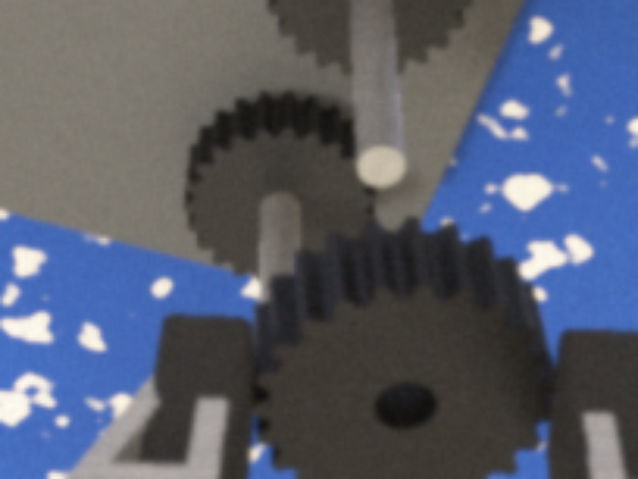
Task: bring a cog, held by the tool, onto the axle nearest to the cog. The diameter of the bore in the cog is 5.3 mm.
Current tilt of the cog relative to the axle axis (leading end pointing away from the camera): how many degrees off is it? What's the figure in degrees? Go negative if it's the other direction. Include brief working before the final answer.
Leading end at (395, 334)
10 mm back along its center line: (406, 411)
If it were straight, that would be at (400, 411)
The difference has a component of 0.6 px away from the camera
At about 8.94 px/mm, that's 0.6 / 8.94 = 0.1 mm
Its back end leans asin(0.1 / 10) = 1° that way, so its leading end points towards the camera
Answer: -1
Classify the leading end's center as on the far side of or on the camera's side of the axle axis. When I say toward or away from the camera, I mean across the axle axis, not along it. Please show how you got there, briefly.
Leading end at (395, 334), axle at (381, 166)
Gap along the axis ≈ 34.7 mm
Pushed straight on, it lands at (381, 118)
Its miss has a component of 48.5 px towards the camera
Scale that way ≈ 7.95 px/mm
Offset = 48.5 / 7.95 = 6.1 mm
Answer: camera's side
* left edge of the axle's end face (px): (357, 168)
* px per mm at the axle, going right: 9.5
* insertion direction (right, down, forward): [-0.03, -0.57, 0.82]
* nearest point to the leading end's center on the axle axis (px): (395, 386)
